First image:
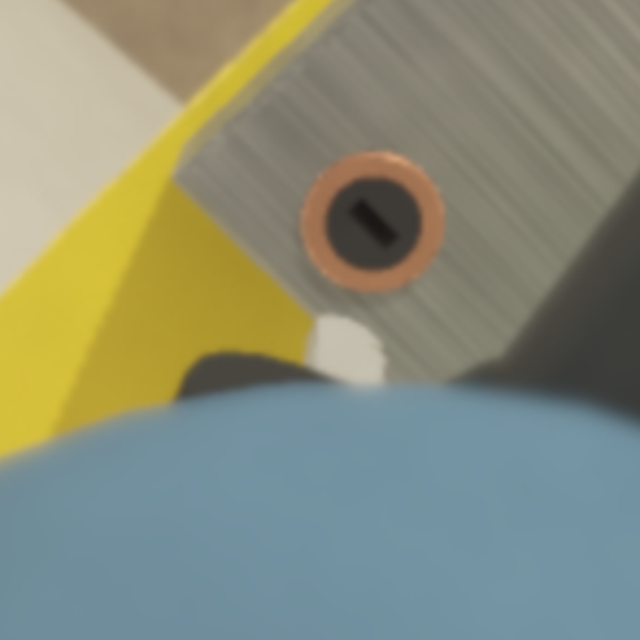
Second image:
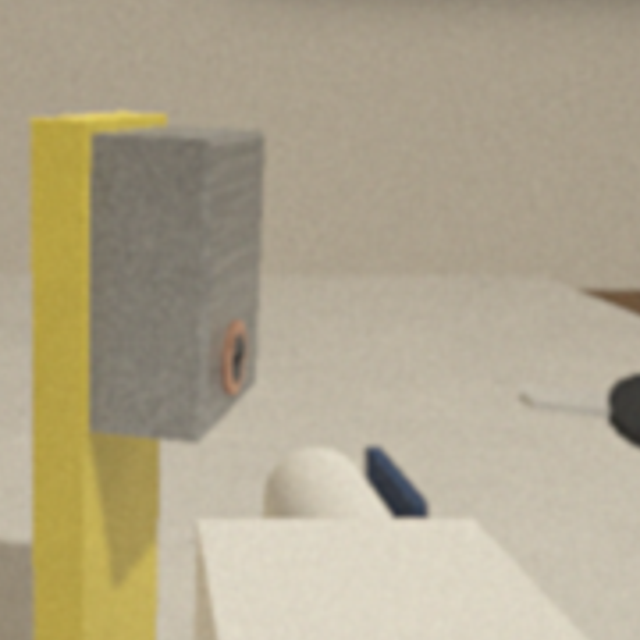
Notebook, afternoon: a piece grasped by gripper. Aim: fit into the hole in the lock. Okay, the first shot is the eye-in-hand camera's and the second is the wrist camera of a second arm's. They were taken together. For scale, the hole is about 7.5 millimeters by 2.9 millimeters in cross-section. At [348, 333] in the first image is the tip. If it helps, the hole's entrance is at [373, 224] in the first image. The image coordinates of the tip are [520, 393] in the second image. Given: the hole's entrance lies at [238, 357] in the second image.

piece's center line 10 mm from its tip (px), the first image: [347, 368]
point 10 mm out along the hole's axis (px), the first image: [376, 241]
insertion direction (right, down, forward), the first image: [-0.03, -0.30, 0.95]
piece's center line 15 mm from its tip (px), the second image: [588, 402]
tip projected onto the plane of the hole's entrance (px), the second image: [230, 365]
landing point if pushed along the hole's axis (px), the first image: [335, 187]
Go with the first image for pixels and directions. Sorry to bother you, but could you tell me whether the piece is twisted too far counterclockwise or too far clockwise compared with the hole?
Counterclockwise
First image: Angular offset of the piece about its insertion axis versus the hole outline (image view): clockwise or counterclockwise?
counterclockwise
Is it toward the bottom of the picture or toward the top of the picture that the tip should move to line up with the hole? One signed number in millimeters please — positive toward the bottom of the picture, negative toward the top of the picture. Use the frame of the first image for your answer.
4.9
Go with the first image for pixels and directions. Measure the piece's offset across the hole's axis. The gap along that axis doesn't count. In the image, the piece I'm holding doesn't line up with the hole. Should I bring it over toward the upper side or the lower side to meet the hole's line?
lower
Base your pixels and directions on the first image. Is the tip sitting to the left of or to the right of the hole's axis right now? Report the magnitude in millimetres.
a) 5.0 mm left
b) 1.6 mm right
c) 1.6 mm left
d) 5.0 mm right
a
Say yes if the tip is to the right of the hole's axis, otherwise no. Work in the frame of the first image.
no
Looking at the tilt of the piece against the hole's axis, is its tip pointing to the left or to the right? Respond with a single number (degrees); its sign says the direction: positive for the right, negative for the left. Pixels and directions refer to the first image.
2
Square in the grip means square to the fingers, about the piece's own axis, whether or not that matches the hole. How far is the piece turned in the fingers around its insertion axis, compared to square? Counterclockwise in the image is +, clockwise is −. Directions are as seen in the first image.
8°
